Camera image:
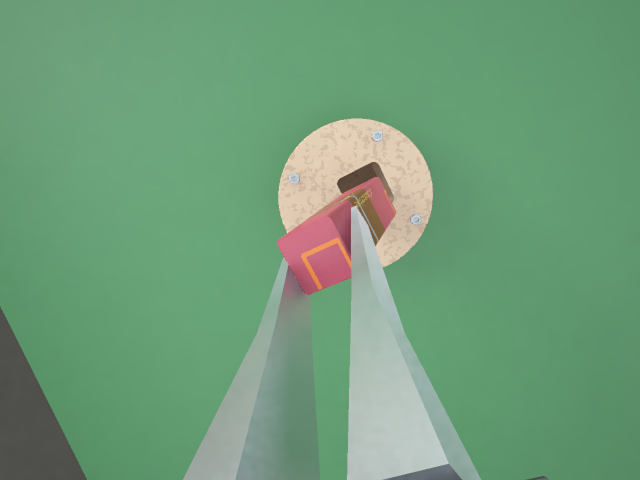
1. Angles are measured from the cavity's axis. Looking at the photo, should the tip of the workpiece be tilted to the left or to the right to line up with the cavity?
To the left.
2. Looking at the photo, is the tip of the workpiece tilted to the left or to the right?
To the right.
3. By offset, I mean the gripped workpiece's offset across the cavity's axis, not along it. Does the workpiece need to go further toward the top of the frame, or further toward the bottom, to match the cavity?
Further toward the top
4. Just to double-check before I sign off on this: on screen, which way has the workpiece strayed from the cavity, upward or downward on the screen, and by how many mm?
Downward, 5.8 mm
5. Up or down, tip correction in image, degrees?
Down 5°
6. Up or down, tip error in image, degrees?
Up 5°
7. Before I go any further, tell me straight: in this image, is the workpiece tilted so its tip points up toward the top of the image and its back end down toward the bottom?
Yes
